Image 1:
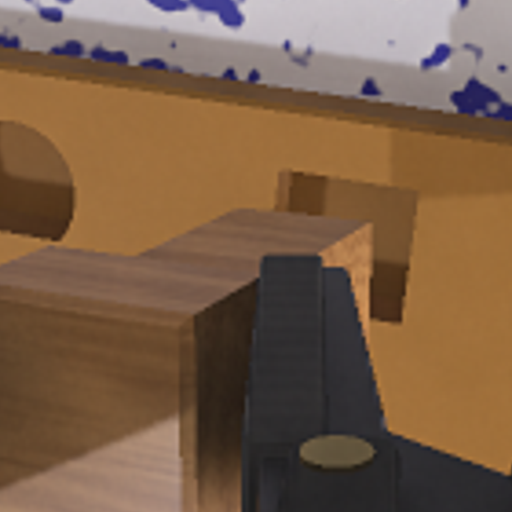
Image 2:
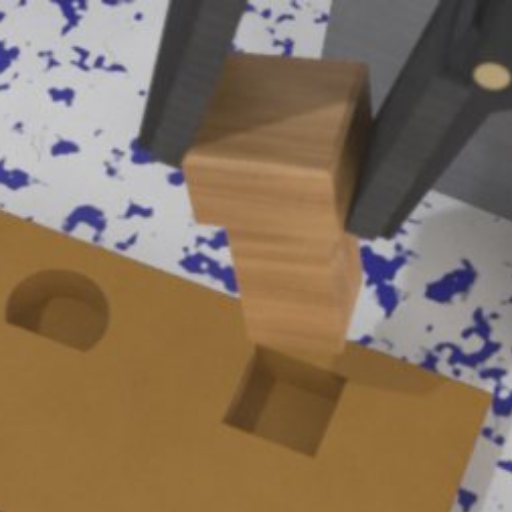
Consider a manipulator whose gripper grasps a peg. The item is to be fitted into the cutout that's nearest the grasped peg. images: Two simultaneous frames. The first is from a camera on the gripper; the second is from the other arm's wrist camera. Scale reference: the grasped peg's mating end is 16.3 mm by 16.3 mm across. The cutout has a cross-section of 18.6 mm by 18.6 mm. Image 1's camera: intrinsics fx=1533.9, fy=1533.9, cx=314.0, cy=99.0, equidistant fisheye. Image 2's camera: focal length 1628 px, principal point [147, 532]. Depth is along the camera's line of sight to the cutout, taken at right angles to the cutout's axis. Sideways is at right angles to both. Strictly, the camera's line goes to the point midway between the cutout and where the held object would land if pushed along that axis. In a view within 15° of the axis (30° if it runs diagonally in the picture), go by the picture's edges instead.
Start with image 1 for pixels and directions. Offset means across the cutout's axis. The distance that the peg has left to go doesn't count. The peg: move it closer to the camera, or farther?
Farther
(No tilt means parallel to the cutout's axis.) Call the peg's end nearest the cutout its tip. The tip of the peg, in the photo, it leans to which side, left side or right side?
right
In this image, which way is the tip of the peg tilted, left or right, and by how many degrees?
Right, 12 degrees
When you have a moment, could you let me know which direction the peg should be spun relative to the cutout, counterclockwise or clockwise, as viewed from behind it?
Clockwise
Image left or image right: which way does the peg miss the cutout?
Image left
